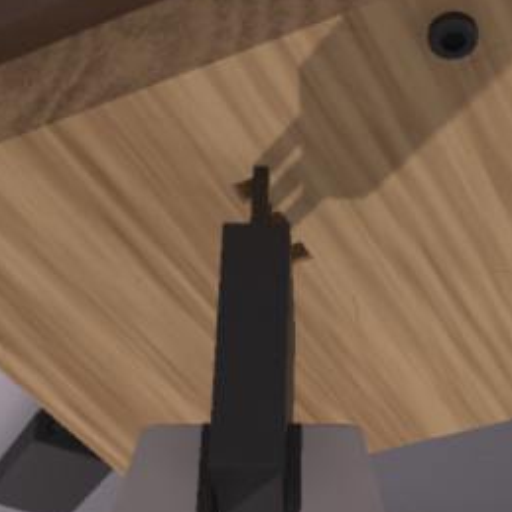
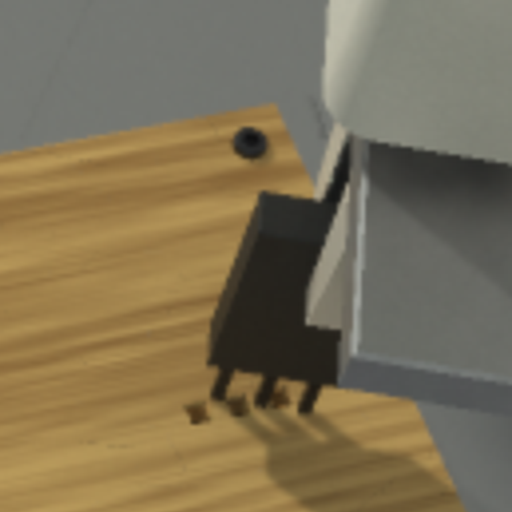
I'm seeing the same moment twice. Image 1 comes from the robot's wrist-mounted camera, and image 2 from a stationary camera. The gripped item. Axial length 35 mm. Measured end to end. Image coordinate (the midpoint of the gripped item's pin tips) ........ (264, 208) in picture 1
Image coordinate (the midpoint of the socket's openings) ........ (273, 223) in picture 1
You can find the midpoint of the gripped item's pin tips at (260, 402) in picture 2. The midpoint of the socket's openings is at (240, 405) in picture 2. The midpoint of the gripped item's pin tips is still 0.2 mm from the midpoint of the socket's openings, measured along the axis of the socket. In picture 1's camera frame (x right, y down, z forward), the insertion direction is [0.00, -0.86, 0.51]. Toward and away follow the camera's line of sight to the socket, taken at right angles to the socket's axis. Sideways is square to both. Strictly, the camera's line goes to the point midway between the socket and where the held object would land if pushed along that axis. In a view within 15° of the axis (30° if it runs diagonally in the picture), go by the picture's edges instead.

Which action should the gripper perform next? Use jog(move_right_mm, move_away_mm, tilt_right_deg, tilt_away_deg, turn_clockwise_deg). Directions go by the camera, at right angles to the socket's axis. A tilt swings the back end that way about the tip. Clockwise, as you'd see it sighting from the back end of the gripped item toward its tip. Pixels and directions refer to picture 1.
jog(1.0, 2.2, 0, 0, -24)
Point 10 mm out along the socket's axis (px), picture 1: (271, 300)
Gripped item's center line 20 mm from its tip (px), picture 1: (257, 371)
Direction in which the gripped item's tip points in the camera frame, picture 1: [0.00, -0.86, 0.51]
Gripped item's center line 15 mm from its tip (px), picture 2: (290, 328)
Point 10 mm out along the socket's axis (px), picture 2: (259, 356)
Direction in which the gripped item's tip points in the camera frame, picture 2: [-0.05, 0.53, 0.85]
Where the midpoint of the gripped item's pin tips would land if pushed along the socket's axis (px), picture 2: (260, 402)
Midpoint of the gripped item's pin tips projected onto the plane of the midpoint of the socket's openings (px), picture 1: (264, 207)

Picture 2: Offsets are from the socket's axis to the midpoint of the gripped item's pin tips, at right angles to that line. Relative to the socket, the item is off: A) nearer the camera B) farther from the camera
B

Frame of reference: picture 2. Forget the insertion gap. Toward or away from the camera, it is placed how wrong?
Too far away from the camera
